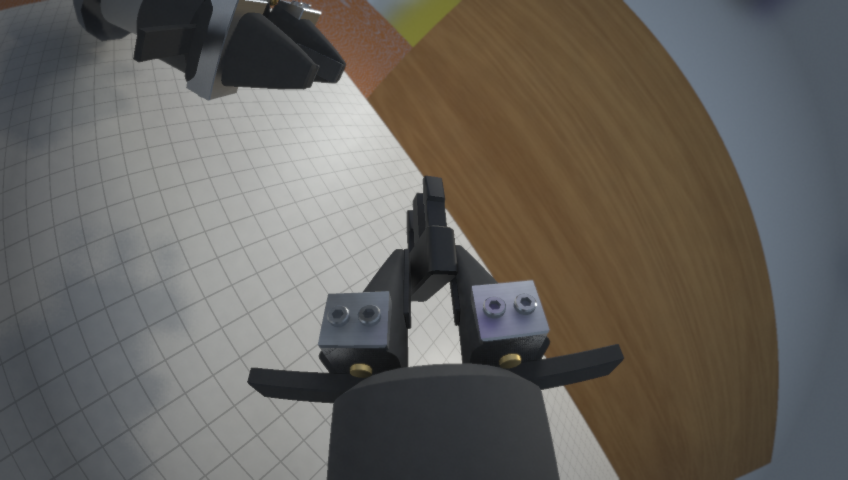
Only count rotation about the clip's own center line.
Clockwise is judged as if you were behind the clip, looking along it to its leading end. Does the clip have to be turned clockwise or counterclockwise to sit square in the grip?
Counterclockwise
